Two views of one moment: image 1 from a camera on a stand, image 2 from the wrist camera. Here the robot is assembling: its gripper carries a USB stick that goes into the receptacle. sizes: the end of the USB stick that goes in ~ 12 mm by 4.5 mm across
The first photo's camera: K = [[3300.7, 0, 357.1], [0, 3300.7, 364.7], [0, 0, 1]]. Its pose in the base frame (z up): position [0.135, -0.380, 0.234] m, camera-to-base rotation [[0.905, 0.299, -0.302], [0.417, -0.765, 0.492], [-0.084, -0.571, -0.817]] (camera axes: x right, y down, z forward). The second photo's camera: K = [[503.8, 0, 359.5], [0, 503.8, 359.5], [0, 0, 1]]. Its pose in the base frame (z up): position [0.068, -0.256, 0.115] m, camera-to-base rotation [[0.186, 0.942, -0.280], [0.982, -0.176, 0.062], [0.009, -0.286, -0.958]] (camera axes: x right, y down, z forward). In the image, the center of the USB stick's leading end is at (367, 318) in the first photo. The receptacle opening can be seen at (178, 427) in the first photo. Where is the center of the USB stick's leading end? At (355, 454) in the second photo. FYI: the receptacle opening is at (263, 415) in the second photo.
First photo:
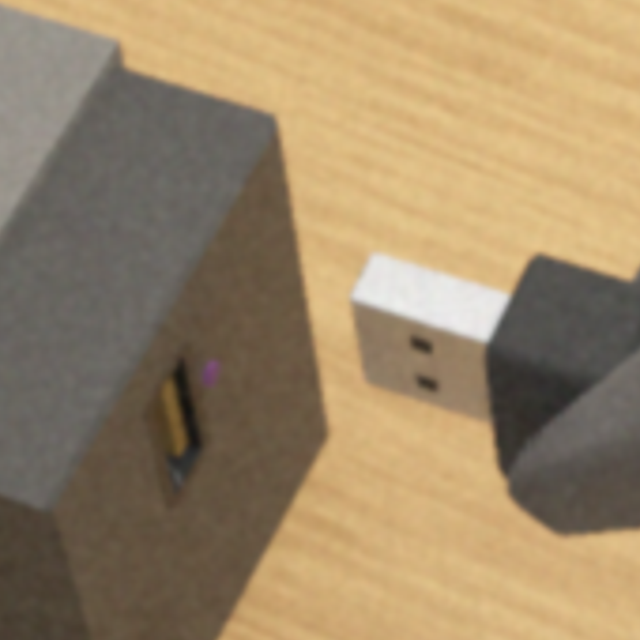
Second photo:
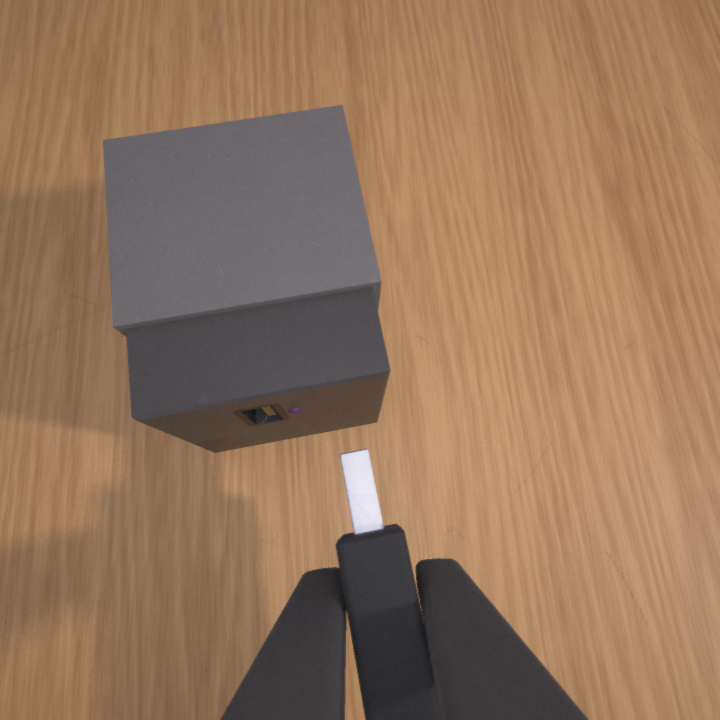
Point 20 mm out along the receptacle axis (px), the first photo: (423, 511)
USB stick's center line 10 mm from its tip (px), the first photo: (489, 357)
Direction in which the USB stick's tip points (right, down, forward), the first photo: [-0.91, -0.29, 0.30]
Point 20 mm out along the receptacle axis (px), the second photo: (280, 540)
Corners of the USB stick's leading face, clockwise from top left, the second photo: (339, 453), (368, 447), (369, 455), (343, 460)
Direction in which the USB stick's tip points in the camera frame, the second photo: [-0.19, -0.94, 0.28]
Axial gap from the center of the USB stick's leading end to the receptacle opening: 9.2 mm
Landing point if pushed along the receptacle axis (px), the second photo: (344, 399)
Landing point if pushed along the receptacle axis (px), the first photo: (257, 283)
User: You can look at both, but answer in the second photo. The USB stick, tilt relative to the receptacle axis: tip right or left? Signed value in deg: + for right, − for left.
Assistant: 0
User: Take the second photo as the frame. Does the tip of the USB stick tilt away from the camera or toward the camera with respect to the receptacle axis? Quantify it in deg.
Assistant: 0°
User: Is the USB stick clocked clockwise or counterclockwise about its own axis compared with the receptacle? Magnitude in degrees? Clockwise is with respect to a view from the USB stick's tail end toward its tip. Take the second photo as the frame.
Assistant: 2° counterclockwise
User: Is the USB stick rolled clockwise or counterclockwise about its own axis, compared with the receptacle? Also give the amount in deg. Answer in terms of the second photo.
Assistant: 2° counterclockwise
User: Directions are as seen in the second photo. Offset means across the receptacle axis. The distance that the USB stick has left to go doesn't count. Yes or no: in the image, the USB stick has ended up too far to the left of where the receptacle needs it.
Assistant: No
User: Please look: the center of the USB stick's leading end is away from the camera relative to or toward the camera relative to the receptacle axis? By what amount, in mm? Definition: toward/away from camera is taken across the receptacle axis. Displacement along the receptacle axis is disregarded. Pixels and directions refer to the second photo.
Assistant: 1.4 mm toward
